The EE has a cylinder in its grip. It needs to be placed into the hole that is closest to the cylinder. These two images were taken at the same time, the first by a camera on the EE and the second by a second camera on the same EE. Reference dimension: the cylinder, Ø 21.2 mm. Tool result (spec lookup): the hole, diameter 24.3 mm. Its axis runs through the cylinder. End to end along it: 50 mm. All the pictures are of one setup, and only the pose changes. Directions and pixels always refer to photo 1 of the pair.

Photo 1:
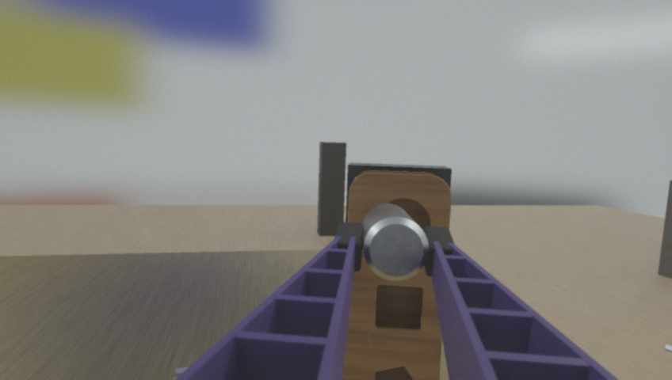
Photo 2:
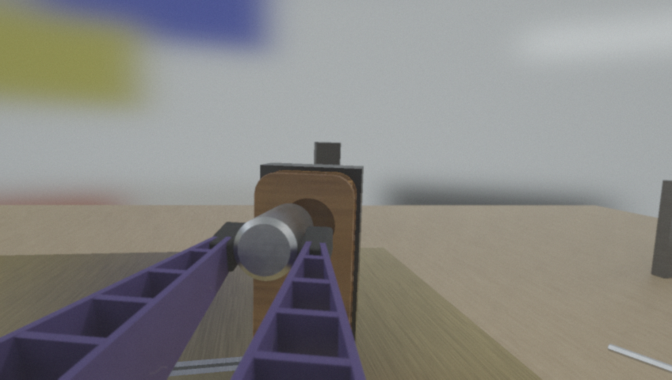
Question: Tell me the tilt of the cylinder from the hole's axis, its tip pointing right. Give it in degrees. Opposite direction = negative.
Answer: -3

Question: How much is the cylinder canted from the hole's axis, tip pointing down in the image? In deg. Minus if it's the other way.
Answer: 3

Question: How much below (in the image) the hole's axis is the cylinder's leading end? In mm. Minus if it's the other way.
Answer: 0.3
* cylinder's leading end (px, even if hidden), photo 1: (386, 226)
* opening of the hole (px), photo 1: (403, 224)

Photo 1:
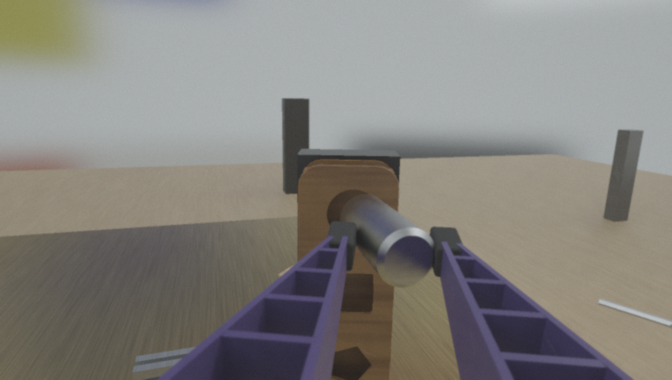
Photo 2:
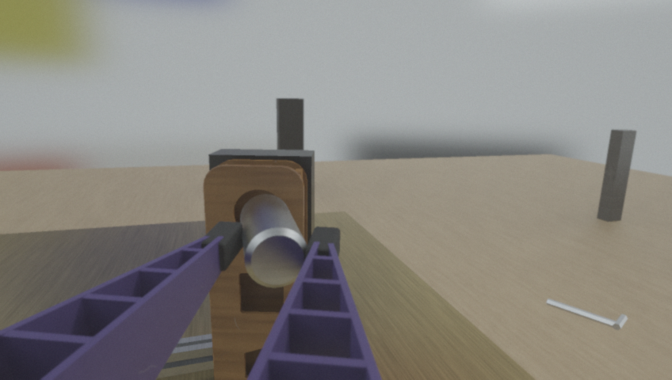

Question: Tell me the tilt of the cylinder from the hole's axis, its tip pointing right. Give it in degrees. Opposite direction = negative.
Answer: -15

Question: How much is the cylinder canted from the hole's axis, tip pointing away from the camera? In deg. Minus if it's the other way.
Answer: -3

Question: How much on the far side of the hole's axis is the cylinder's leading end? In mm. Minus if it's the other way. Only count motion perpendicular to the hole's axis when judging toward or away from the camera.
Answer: -1.0
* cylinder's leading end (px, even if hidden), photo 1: (362, 216)
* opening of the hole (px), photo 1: (353, 215)

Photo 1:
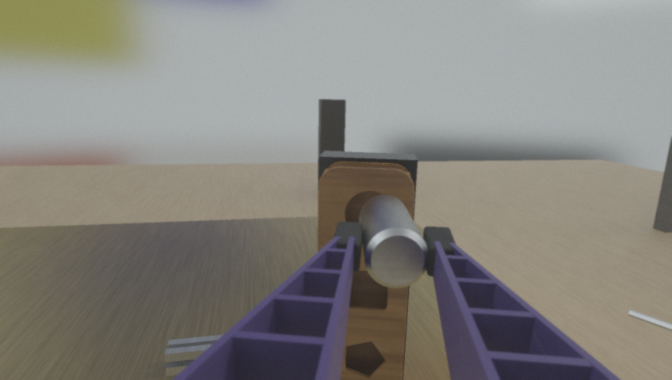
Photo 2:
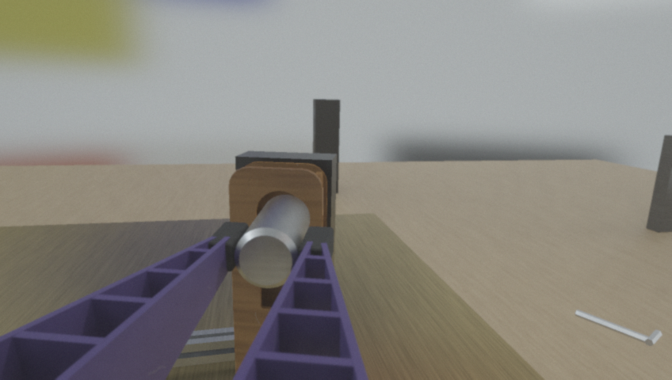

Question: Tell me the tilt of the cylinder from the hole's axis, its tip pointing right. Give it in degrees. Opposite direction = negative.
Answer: -5

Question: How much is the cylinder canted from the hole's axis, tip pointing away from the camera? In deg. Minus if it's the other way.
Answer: 0

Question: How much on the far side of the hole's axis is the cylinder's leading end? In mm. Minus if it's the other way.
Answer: -3.7
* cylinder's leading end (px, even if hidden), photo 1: (383, 216)
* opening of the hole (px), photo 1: (369, 215)

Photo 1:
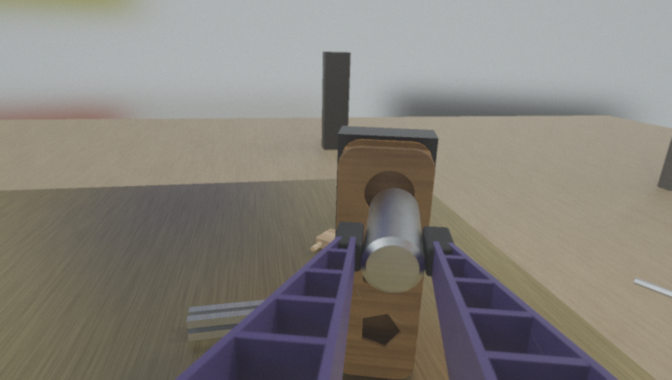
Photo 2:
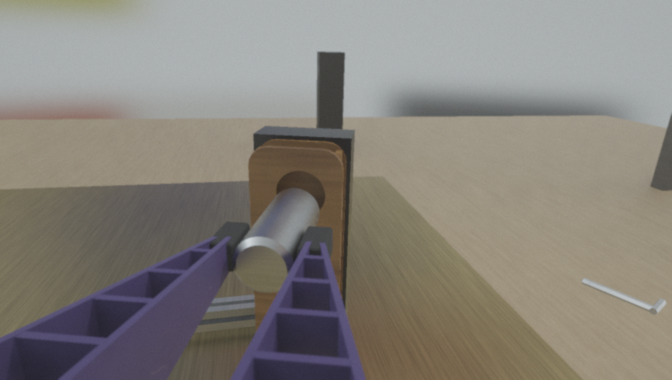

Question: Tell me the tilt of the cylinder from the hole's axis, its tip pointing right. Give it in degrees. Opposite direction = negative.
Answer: 2

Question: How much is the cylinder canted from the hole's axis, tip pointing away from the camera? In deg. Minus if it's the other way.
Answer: -1

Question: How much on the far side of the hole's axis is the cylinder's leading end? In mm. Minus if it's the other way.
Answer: 0.4
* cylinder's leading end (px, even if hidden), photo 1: (394, 209)
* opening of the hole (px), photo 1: (389, 195)

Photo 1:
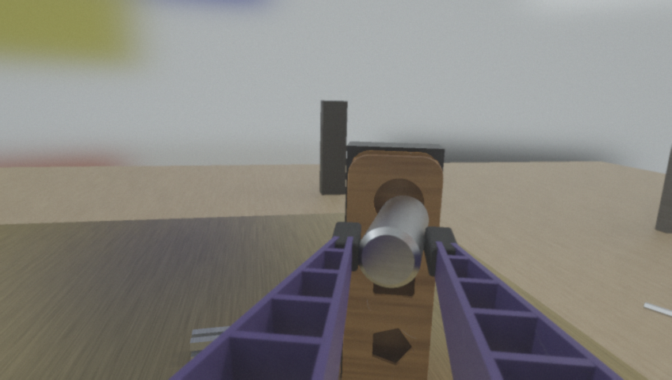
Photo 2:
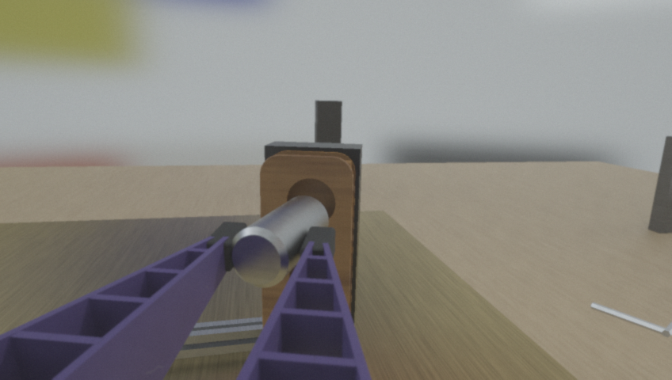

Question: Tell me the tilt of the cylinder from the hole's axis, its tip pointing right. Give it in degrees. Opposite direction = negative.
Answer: 9

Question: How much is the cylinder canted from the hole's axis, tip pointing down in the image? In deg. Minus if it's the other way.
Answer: 0

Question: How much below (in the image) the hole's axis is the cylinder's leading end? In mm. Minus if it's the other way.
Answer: 1.7
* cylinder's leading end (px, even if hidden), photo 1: (404, 218)
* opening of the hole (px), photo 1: (398, 202)
